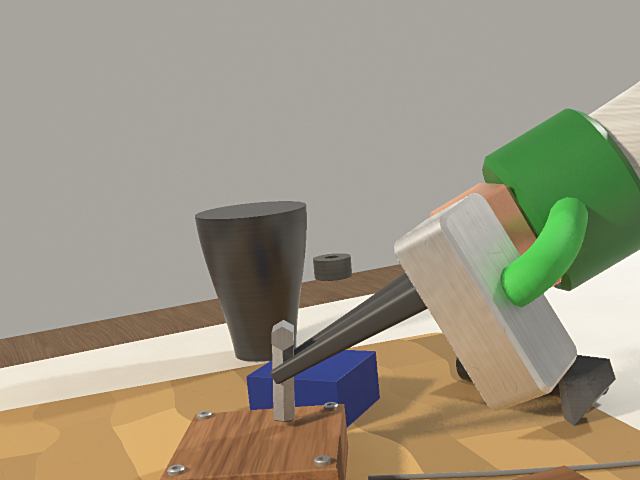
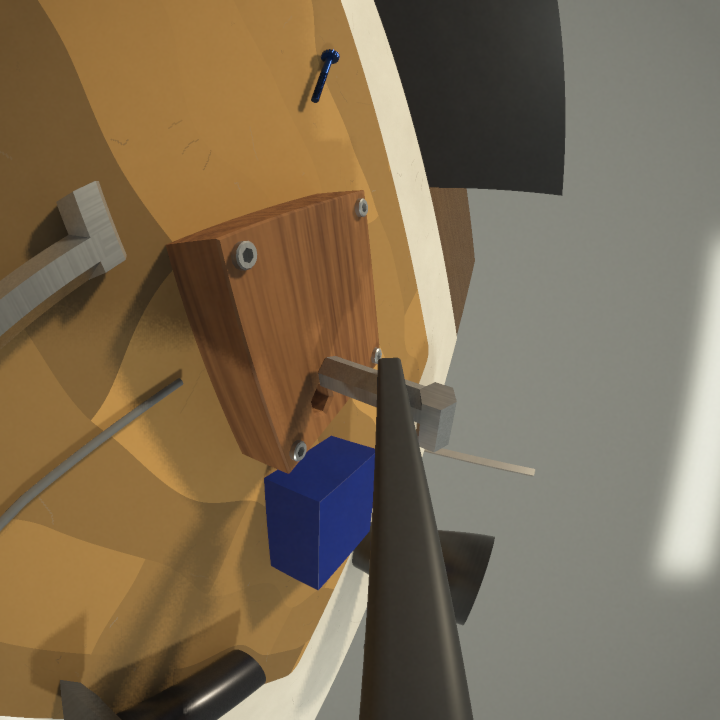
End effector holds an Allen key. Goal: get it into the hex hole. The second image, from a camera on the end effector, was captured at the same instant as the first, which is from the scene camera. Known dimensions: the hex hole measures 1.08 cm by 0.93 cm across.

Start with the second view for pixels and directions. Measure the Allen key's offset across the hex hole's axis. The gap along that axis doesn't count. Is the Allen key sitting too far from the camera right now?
No

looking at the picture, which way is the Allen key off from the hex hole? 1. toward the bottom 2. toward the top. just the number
2

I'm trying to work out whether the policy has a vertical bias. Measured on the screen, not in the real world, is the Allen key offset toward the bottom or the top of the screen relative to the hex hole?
Top

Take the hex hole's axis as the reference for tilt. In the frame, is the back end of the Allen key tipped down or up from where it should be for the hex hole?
down
